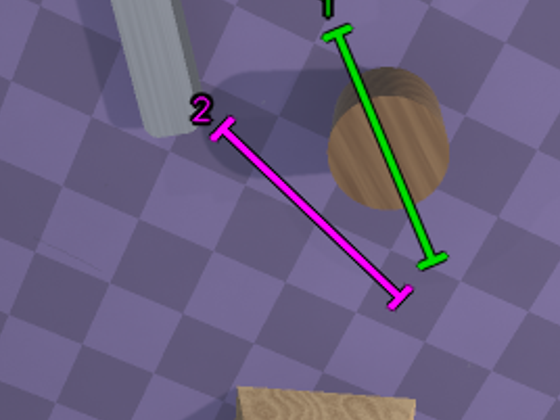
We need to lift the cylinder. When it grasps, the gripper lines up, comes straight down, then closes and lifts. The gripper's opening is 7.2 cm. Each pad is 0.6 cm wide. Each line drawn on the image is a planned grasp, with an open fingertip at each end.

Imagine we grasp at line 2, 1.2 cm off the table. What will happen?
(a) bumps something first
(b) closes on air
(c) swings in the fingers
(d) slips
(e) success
b
